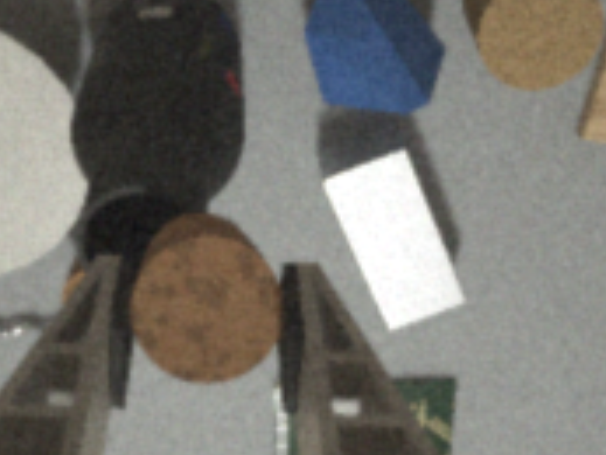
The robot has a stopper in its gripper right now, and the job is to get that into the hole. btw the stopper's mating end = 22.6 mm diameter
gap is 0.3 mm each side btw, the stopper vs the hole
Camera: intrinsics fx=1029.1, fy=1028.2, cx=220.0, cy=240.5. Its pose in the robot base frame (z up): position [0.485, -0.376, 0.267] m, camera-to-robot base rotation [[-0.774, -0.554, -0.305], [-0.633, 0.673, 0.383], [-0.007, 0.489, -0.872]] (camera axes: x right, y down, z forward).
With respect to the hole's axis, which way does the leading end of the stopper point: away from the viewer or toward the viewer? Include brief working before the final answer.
Leading end at (200, 267)
20 mm back along its center line: (205, 295)
If it were straight, that would be at (198, 328)
The difference has a component of 30.6 px toward the viewer
At about 5.06 px/mm, that's 30.6 / 5.06 = 6.0 mm
Its tail end leans asin(6.0 / 20) = 17° that way, so its leading end points away from the viewer
Answer: away

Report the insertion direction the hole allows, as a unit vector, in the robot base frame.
[0.00, 0.00, -1.00]

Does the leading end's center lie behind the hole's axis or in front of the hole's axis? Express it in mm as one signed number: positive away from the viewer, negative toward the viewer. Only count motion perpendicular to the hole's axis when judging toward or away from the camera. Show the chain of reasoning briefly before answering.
Leading end at (200, 267), hole at (141, 245)
Gap along the axis ≈ 13.4 mm
Pushed straight in, it lands at (202, 232)
Its miss has a component of 19.1 px toward the viewer
Scale that way ≈ 4.45 px/mm
Offset = 19.1 / 4.45 = 4.3 mm
Answer: -4.3

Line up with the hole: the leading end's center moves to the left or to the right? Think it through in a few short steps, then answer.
Leading end at (200, 267), hole at (141, 245)
Gap along the axis ≈ 13.4 mm
Pushed straight in, it lands at (202, 232)
Its miss has a component of 59.9 px to the right
Scale that way ≈ 5.11 px/mm
Offset = 59.9 / 5.11 = 11.7 mm
Answer: left

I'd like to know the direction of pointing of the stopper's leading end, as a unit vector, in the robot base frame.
[-0.14, 0.27, -0.95]

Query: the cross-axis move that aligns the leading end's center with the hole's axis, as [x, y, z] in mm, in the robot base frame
[7.5, 10.0, 0.0]

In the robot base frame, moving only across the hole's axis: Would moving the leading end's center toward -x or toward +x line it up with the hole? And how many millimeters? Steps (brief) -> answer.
Move to the right ≈ -11.7 mm, along [-0.84, -0.55, 0.00]
Move away from the viewer ≈ 4.3 mm, along [-0.55, 0.84, 0.00]
x: -11.7 × -0.84 + 4.3 × -0.55 = 7.5 mm
Answer: +x, 7.5 mm
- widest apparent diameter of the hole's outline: 118 px
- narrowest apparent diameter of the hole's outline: 101 px
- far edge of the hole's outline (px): (137, 294)
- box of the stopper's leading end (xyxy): [145, 212, 256, 321]
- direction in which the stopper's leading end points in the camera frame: [-0.06, -0.21, 0.98]
